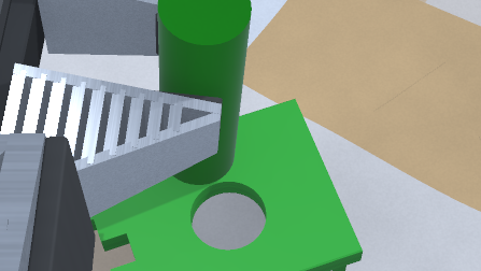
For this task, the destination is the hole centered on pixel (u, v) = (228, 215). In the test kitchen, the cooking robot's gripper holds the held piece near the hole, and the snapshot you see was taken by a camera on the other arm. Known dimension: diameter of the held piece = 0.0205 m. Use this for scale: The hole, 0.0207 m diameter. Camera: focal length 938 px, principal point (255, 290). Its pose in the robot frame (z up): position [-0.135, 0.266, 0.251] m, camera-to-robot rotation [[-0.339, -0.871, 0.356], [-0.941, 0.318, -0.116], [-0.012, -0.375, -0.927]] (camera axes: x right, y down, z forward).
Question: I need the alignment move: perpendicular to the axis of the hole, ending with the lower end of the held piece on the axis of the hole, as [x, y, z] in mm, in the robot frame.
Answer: [-20.5, -1.7, 0.0]
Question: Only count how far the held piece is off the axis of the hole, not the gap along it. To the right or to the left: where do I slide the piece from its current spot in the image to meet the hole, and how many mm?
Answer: To the right, 6.4 mm
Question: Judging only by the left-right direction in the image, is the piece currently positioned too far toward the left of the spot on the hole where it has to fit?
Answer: Yes
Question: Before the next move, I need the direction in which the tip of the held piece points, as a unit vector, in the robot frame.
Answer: [0.02, 0.09, -1.00]
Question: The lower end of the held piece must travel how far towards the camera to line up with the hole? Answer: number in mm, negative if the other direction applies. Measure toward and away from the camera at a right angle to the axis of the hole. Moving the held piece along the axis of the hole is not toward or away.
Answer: 19.5
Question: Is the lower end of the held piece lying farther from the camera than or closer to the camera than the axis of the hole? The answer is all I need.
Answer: Farther
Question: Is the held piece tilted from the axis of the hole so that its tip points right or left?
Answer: Left
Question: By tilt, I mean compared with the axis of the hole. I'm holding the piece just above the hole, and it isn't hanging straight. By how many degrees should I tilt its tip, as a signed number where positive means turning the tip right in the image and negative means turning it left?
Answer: 5°
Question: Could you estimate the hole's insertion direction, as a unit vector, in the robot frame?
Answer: [0.00, 0.00, -1.00]
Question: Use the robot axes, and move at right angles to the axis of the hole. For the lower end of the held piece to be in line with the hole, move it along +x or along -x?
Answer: -x
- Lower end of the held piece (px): (197, 152)
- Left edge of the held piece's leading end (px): (161, 154)
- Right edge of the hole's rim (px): (266, 211)
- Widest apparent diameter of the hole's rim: 76 px
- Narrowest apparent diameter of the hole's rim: 68 px
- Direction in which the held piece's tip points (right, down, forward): [-0.08, 0.38, 0.92]
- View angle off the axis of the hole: 27°
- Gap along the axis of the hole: 1.5 mm
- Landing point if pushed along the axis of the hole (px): (198, 155)
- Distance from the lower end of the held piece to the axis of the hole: 20.6 mm
